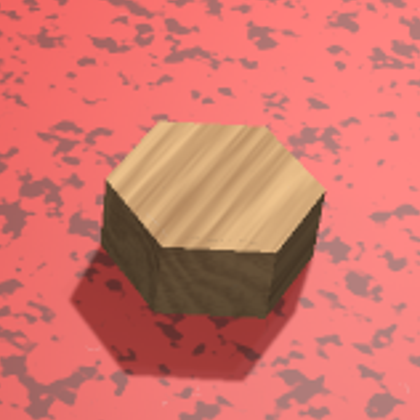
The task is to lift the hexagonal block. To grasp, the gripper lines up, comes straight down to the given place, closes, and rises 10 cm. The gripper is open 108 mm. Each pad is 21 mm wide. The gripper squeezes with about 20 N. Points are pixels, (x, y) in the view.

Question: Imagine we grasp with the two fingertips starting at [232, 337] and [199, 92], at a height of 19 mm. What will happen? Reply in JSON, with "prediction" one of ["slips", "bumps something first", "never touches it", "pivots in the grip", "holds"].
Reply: {"prediction": "holds"}
